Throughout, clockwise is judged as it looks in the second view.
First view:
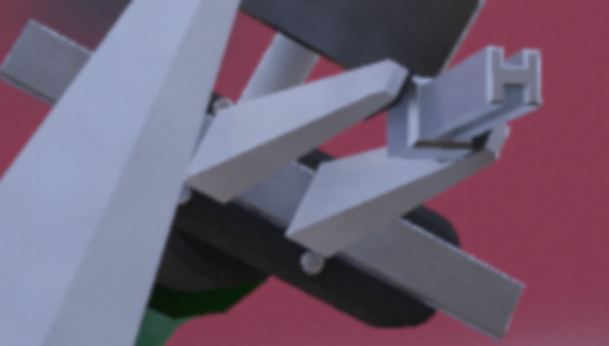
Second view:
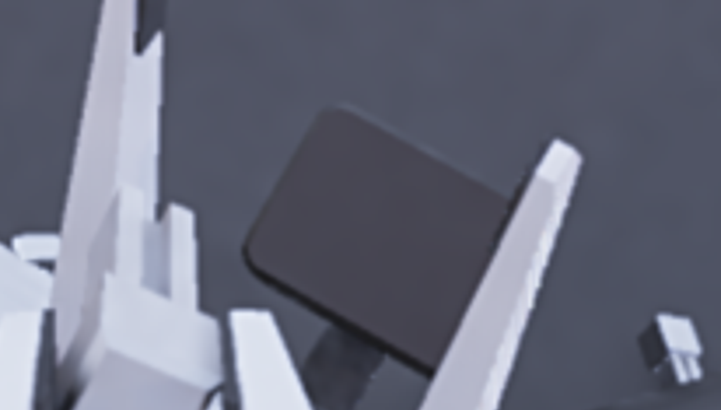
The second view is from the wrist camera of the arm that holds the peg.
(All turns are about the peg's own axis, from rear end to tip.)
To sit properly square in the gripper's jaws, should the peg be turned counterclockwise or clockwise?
counterclockwise
